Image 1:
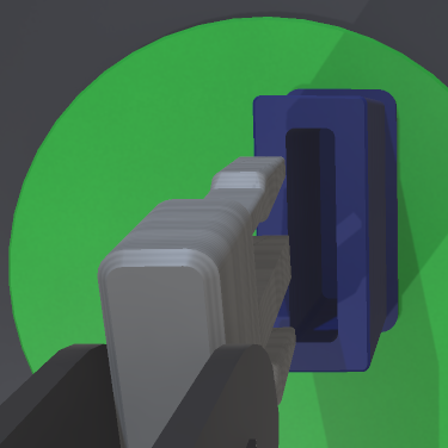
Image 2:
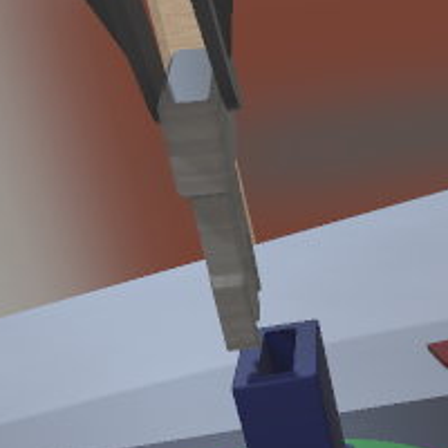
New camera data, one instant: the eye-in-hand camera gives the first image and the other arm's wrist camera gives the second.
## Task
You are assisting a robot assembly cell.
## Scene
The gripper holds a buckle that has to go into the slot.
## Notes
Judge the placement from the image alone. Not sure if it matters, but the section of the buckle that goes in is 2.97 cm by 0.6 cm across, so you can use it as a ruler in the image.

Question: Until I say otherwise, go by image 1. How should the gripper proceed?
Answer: Swing the buckle's rear end 3 degrees left and 11 degrees toward the top of the picture, pivoting on its leading end. Shift the buckle 4.5 mm right and 1.3 mm toward the top of the picture. Then guide it straight in.

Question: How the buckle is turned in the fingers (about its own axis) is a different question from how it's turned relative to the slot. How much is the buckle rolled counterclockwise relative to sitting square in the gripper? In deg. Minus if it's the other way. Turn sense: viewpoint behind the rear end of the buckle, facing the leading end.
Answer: -1

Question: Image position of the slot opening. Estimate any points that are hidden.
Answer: (312, 236)

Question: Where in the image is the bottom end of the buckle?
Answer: (267, 255)

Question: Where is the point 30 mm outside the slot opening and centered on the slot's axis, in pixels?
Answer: (262, 278)

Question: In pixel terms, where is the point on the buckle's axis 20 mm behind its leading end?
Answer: (235, 322)

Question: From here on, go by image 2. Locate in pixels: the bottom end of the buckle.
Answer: (244, 316)

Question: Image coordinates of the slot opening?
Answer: (278, 350)

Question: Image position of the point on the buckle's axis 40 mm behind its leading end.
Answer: (195, 96)

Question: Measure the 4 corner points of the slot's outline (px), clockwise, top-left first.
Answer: (264, 332), (296, 327), (293, 371), (256, 377)

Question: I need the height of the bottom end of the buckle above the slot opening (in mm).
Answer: 7.8 mm

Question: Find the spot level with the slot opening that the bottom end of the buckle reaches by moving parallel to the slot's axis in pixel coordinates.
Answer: (254, 356)

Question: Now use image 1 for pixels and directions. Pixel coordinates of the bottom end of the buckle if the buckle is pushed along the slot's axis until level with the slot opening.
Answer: (279, 246)

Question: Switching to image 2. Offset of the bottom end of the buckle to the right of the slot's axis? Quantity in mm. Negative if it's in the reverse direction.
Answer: -4.6

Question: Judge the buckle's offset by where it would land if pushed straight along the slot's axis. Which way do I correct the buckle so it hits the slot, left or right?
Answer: right

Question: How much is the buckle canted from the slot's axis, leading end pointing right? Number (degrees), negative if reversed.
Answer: -1
